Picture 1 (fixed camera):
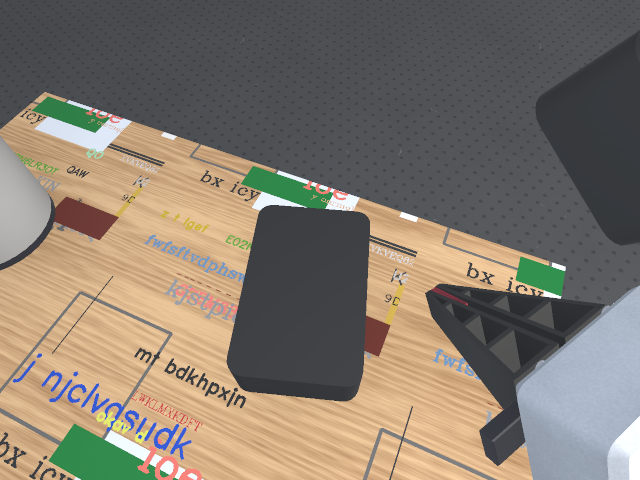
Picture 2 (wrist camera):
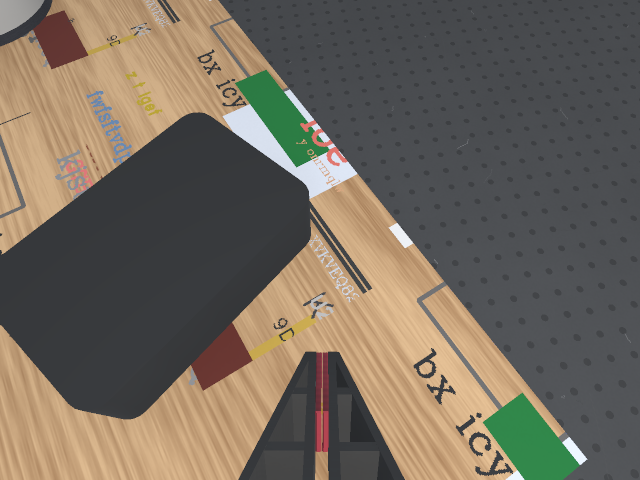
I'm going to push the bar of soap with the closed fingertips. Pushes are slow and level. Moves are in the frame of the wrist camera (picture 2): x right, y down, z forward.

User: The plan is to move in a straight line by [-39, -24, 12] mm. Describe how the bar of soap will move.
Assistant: It slides along with almost no turn.
